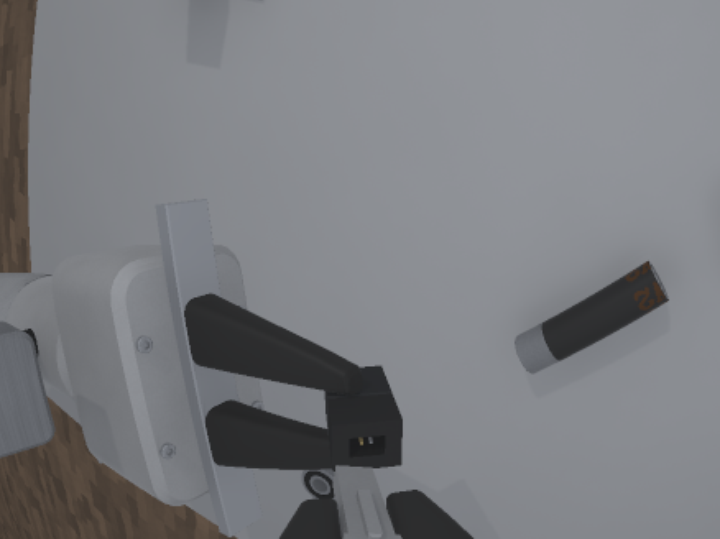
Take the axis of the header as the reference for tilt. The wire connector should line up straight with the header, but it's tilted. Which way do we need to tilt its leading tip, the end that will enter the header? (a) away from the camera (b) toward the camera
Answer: b

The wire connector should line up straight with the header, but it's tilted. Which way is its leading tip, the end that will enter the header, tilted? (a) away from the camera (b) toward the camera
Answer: a

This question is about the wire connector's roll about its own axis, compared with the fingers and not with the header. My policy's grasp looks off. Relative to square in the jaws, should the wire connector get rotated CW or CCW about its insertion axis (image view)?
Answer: CCW

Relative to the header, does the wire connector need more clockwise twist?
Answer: No.

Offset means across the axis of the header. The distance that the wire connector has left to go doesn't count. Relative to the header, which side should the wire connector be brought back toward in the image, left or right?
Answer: Right

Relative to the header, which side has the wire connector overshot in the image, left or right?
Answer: Left

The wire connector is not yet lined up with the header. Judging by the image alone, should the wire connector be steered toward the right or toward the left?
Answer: Toward the right

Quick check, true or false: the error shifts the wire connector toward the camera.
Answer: True

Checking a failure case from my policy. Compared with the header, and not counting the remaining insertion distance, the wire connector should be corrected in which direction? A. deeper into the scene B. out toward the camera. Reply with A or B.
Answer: A

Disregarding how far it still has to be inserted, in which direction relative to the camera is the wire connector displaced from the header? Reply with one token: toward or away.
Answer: toward

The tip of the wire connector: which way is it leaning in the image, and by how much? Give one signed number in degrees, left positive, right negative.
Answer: 2°

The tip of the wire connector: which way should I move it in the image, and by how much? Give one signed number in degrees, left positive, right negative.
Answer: -2°

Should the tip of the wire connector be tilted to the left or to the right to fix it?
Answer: The tip should be tilted to the right.
